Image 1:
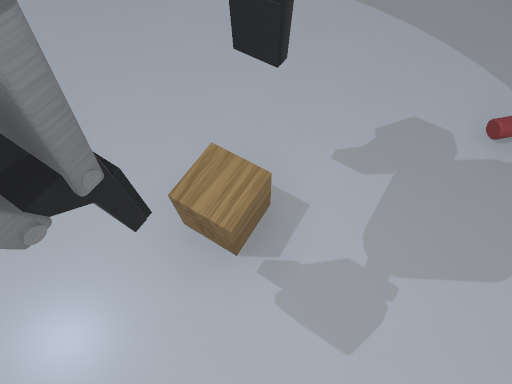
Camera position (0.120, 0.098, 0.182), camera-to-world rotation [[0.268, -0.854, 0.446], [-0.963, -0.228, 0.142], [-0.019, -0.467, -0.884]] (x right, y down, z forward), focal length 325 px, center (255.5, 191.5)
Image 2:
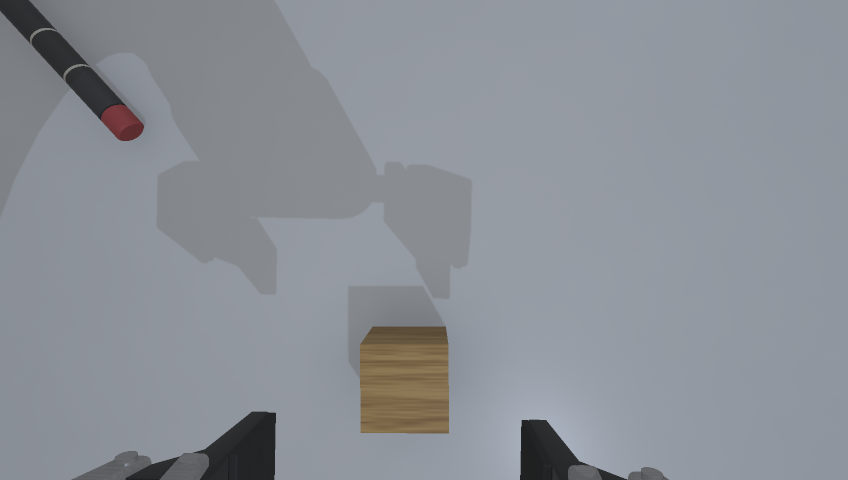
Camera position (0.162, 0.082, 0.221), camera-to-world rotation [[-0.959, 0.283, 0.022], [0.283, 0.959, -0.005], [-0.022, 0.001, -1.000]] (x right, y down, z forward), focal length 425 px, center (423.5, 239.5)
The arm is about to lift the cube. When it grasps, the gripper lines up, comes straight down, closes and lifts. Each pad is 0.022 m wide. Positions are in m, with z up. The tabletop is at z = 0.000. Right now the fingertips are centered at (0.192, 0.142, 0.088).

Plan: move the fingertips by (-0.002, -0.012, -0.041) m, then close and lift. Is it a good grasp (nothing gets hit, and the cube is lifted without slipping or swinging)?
No

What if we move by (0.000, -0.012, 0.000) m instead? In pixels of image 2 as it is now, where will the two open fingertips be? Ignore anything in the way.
(265, 412) and (509, 419)
